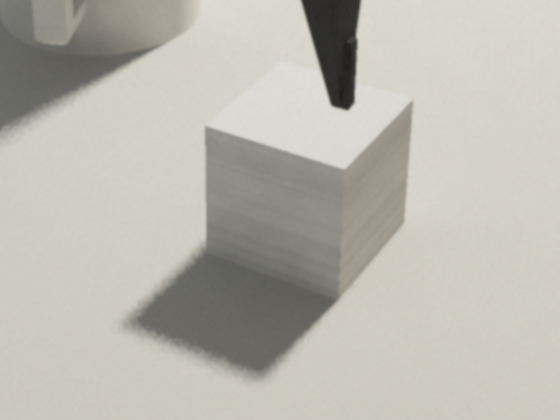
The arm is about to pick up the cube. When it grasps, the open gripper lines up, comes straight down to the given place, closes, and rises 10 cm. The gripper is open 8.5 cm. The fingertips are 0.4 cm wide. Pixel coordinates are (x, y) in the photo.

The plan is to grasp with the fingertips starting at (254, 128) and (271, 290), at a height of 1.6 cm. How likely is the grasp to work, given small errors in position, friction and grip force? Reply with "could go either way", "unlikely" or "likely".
could go either way
